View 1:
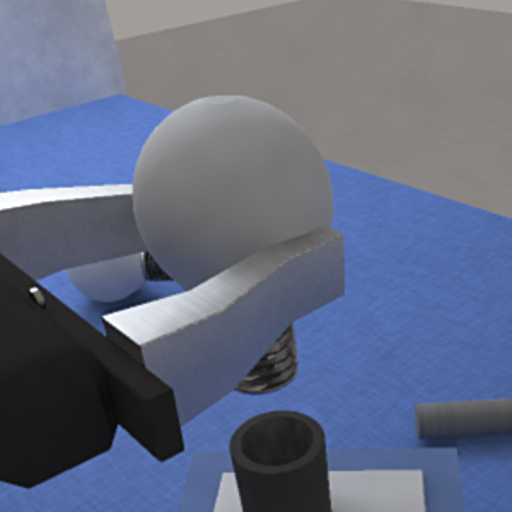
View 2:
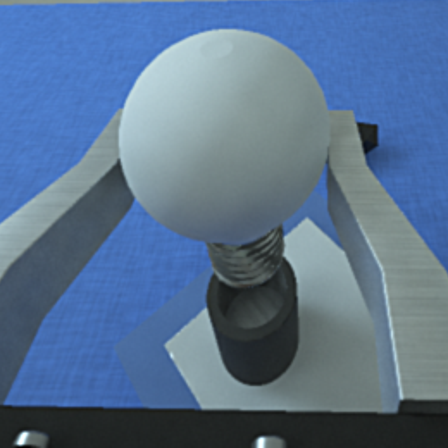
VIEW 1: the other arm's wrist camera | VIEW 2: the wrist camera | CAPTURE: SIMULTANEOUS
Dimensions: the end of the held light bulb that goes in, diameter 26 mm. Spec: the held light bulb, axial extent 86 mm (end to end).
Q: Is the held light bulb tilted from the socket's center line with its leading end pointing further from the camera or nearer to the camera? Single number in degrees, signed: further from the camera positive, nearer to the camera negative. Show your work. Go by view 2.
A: Leading end at [247, 251]
50 mm back along its center line: [232, 151]
If it were straight, that would be at [232, 153]
The difference has a component of 2.0 px further from the camera
At about 2.75 px/mm, that's 2.0 / 2.75 = 0.7 mm
Its rear end leans asin(0.7 / 50) = 1° that way, so its leading end points nearer to the camera
Final answer: -1
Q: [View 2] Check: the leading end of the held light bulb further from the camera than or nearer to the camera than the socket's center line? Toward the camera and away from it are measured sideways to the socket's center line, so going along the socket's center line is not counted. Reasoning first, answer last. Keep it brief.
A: View 2: leading end at [247, 251], socket at [252, 289]
View 1: leading end at [260, 373], socket at [277, 440]
Let g be the gap along the axis, d the offset away from view 2's camera, and s the offset to the right in view 2
s ≈ 0.6 mm
In view 2 it looks 11.4 mm out along the axis: 0.44 g + 0.9 d = 11.4
In view 1 it looks 23.0 mm out along the axis: 0.75 g + 0.5 d - 0.44 s = 23.0
Solving: g = 33.5 mm, d = -3.7 mm
Final answer: nearer
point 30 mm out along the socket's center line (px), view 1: [267, 375]
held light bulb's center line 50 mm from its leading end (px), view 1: [239, 232]
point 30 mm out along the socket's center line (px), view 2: [245, 247]
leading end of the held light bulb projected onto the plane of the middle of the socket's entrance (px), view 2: [255, 298]
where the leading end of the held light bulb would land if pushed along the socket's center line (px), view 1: [272, 446]
